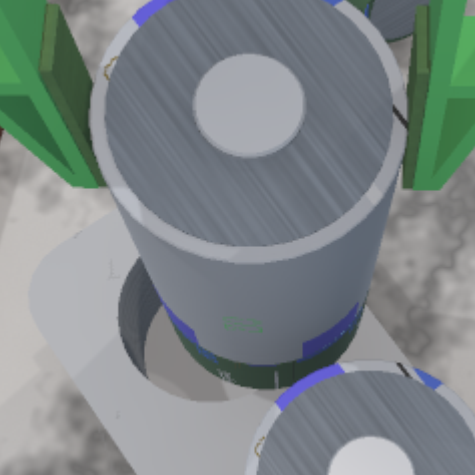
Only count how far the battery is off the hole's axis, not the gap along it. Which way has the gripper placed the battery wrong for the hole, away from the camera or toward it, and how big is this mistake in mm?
Toward the camera, 2.7 mm.

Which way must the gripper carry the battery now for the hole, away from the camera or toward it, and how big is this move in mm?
Away from the camera, 2.7 mm.

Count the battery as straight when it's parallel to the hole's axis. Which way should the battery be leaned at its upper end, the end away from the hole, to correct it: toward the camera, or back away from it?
Back away from it

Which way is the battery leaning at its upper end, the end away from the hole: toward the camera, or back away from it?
Toward the camera

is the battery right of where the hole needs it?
yes

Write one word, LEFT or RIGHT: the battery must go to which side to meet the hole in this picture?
LEFT
